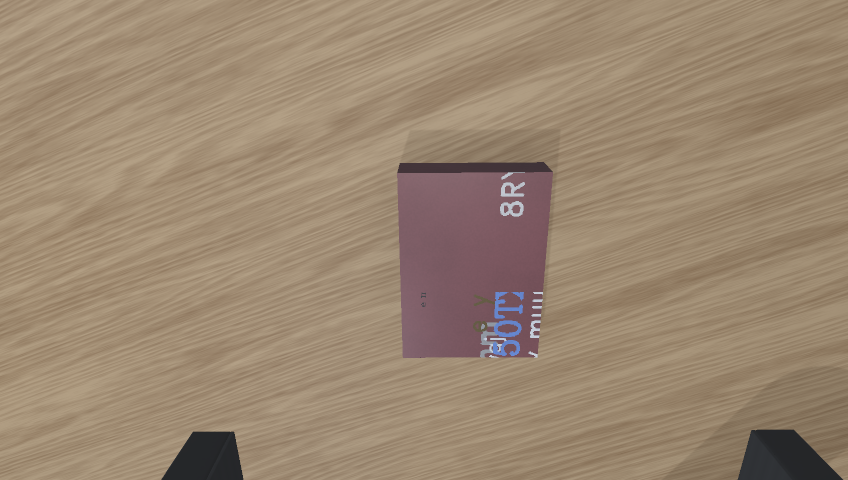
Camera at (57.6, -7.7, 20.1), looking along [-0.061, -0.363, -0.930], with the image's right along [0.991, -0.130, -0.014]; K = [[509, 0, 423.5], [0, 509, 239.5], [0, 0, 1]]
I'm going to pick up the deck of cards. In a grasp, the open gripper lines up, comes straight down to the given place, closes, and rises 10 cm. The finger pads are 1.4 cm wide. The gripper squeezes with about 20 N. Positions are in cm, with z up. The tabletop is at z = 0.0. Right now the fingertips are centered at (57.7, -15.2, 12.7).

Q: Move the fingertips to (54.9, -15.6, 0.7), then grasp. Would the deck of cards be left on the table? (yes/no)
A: yes
